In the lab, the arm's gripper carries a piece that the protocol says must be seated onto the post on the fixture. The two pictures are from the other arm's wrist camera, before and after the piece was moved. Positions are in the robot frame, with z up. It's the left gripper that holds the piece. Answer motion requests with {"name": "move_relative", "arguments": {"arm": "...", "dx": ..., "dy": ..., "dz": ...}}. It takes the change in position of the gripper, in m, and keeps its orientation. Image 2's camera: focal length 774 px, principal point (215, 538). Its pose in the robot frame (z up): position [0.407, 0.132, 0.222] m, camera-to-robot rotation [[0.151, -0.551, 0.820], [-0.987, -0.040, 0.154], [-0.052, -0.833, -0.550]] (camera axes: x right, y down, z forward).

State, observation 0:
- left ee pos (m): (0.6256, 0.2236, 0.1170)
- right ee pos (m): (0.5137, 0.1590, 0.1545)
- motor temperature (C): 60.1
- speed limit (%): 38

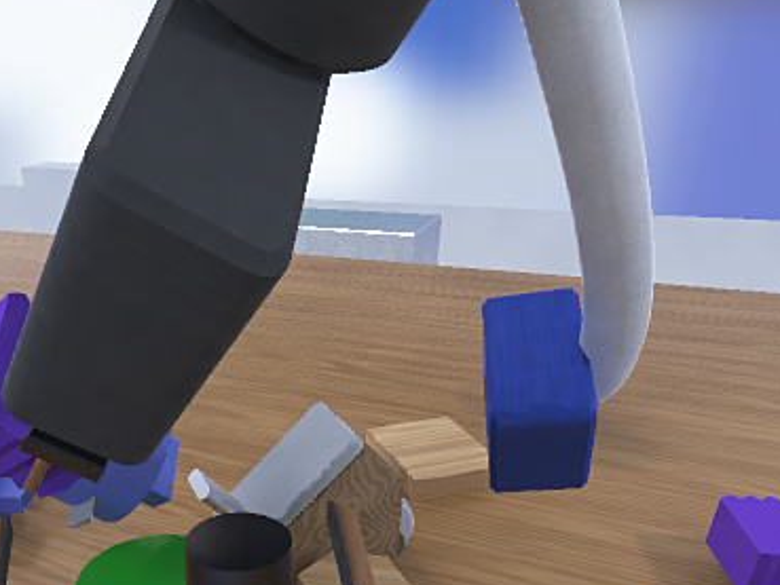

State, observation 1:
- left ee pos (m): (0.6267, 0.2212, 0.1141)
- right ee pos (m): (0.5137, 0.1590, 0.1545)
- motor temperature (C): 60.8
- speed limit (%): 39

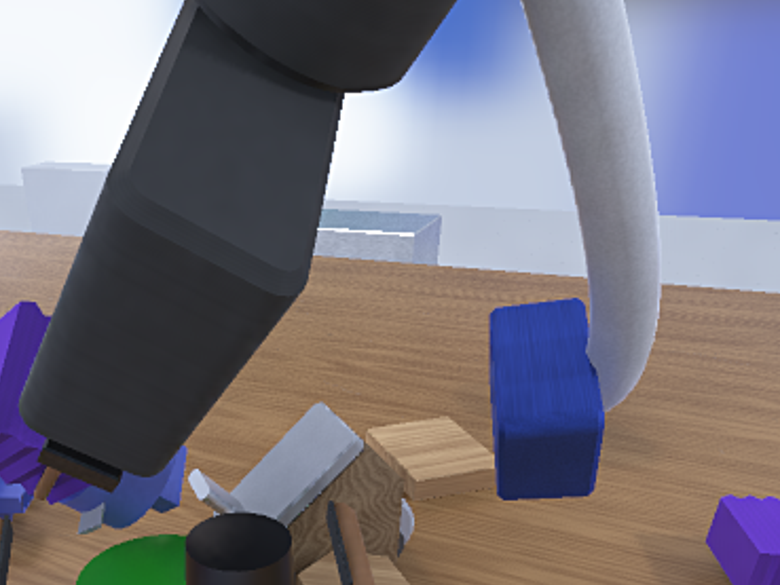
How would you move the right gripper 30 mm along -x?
{"name": "move_relative", "arguments": {"arm": "right", "dx": -0.0300, "dy": 0.0000, "dz": 0.0000}}
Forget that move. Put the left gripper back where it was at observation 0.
{"name": "move_relative", "arguments": {"arm": "left", "dx": -0.0011, "dy": 0.0024, "dz": 0.0029}}
